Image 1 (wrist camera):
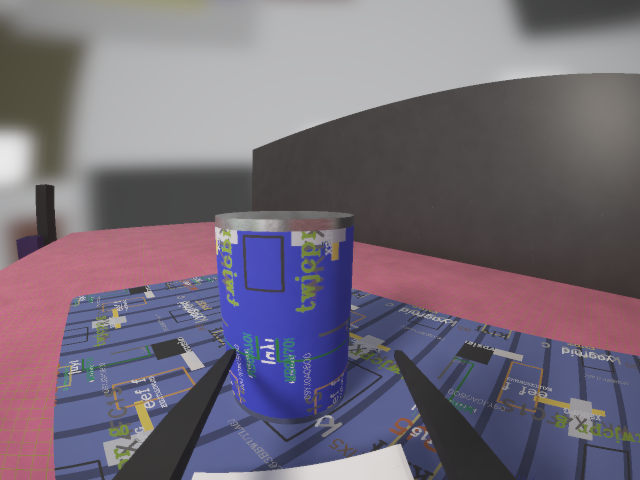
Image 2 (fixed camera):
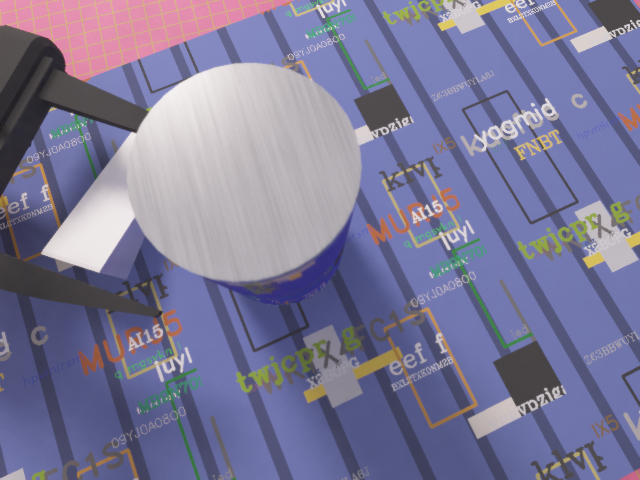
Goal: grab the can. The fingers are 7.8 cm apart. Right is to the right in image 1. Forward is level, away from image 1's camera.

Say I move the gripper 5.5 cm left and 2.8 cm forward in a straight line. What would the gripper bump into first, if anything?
The can
